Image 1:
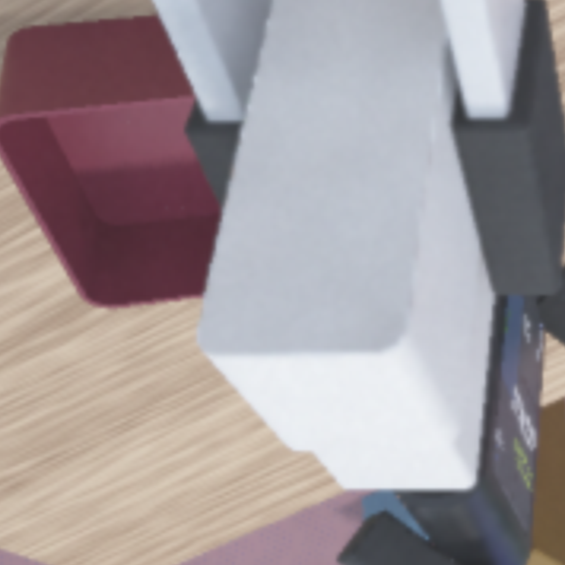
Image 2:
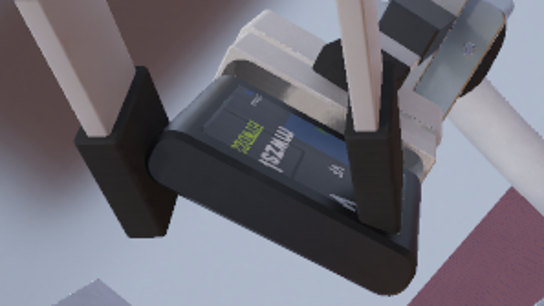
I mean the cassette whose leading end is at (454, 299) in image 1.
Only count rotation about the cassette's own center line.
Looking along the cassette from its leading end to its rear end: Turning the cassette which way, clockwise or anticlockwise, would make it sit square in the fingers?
clockwise
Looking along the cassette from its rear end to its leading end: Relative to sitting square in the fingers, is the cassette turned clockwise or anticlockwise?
clockwise
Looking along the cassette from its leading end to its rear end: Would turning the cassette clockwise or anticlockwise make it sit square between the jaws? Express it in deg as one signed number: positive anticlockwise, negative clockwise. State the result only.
-32
